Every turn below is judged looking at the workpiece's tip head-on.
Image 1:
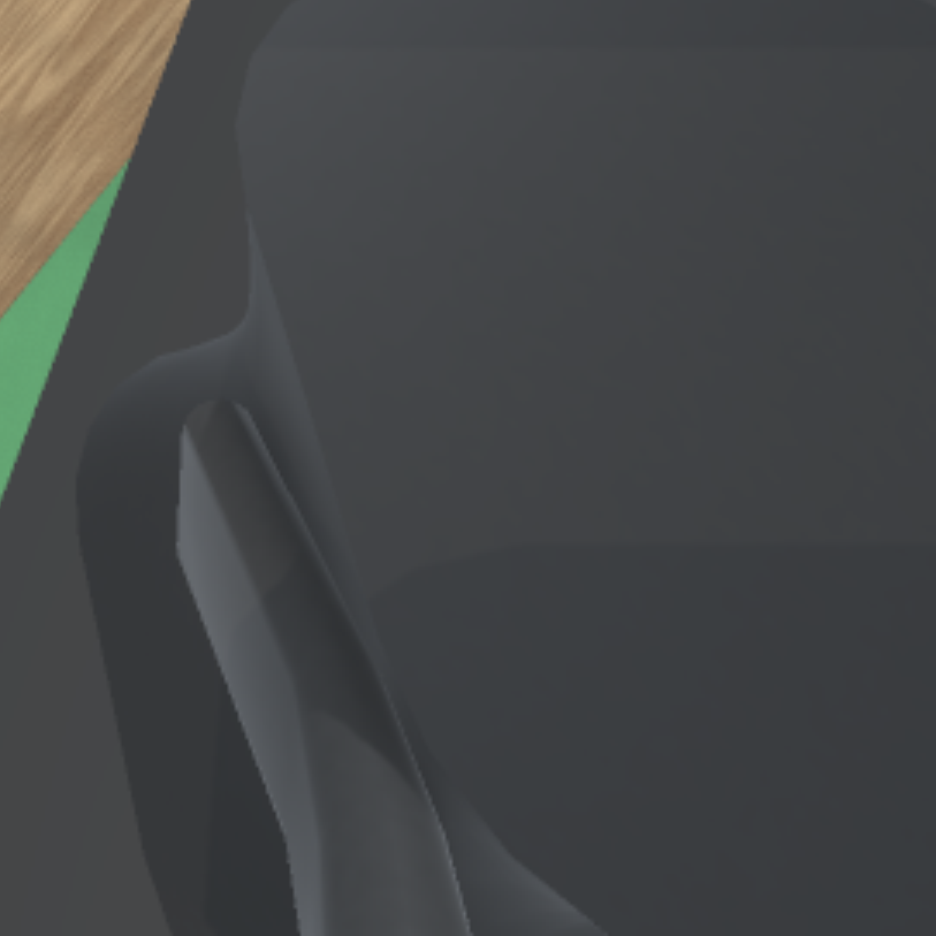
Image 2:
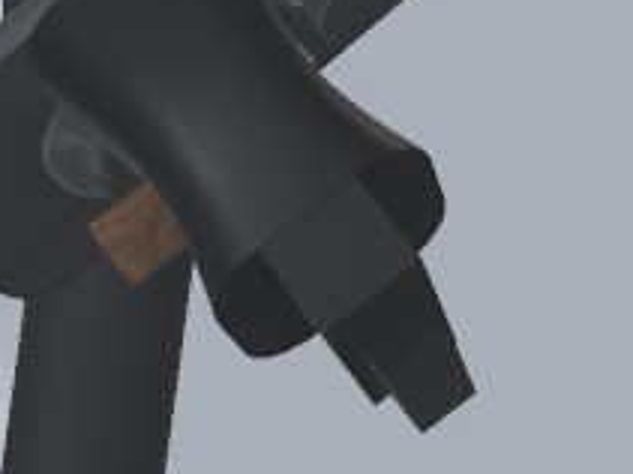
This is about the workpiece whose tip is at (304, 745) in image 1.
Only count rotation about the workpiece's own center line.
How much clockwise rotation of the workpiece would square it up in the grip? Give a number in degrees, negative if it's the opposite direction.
-5
